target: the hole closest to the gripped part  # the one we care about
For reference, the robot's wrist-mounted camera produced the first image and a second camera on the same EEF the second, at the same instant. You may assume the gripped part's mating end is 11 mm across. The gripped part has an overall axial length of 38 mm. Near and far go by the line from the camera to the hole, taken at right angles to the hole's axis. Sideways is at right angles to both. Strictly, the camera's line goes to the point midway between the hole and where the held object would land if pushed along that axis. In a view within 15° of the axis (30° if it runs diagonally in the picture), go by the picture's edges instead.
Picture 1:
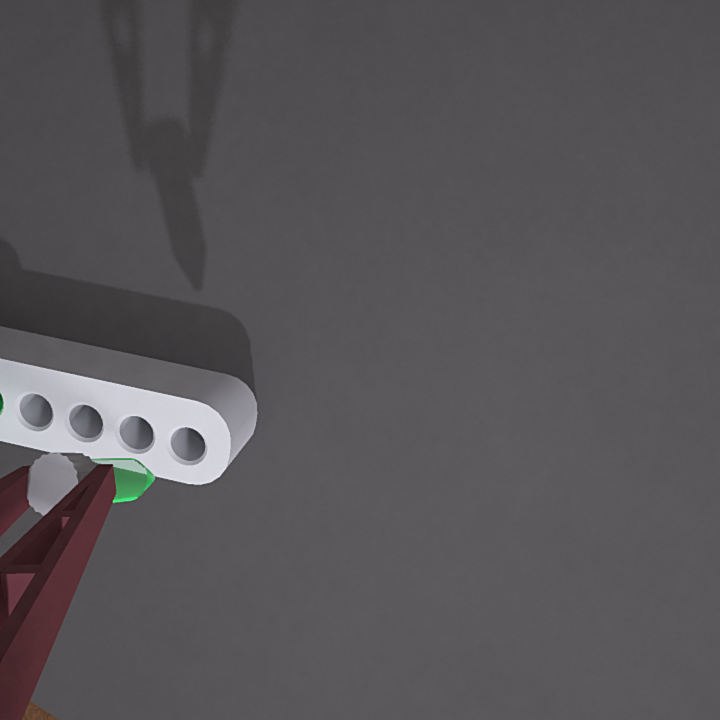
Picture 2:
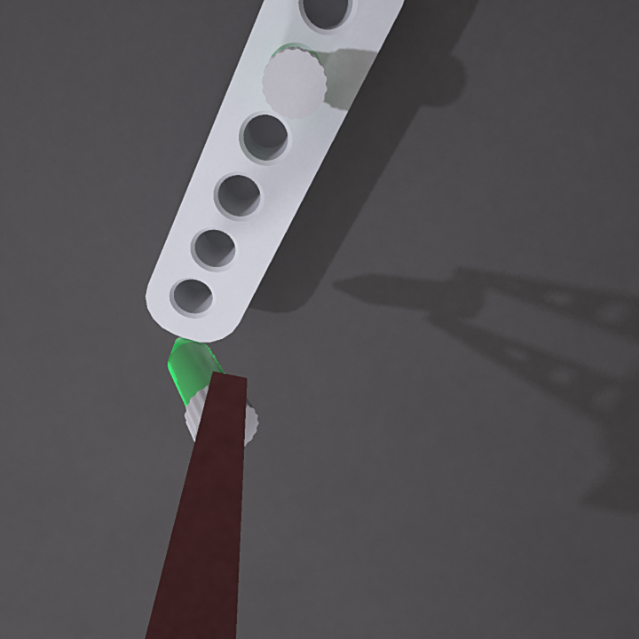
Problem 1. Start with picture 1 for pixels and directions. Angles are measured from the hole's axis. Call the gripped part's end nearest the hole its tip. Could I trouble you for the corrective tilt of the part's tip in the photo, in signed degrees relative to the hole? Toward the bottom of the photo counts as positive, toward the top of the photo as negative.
-22°

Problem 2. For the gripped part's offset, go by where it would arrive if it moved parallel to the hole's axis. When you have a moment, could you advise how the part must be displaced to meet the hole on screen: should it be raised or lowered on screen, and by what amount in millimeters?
Lowered, 0.7 mm

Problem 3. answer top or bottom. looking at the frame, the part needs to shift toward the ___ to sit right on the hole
bottom

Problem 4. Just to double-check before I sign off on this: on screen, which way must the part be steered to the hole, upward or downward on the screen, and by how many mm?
Downward, 0.7 mm
